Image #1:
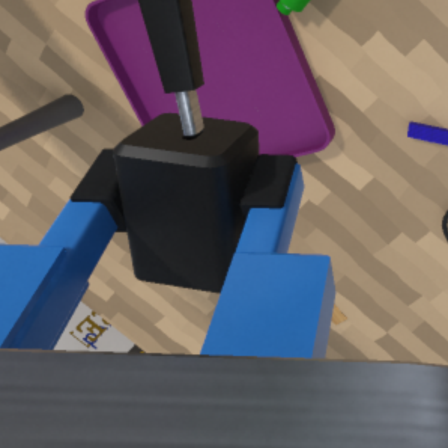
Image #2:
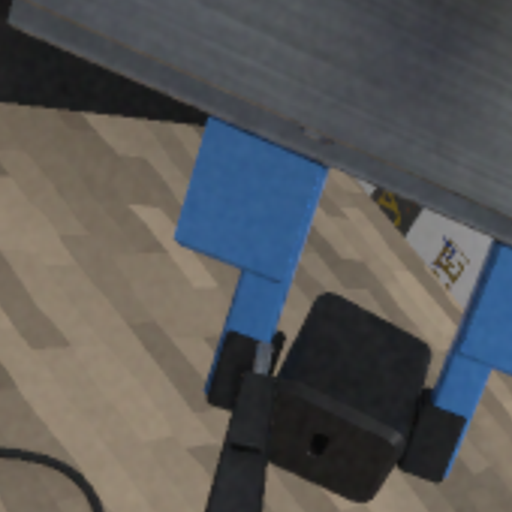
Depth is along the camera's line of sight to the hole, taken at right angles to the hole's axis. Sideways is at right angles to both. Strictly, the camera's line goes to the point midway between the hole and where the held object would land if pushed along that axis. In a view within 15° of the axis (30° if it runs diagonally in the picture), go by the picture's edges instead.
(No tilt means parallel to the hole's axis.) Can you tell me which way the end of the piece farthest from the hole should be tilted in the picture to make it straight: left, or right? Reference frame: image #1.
Right

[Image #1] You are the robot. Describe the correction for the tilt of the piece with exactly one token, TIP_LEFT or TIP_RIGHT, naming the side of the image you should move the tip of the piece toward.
TIP_LEFT

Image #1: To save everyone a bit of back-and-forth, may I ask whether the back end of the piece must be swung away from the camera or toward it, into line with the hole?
Toward

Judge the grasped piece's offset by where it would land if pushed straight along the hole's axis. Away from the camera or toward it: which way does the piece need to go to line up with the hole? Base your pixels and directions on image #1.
away
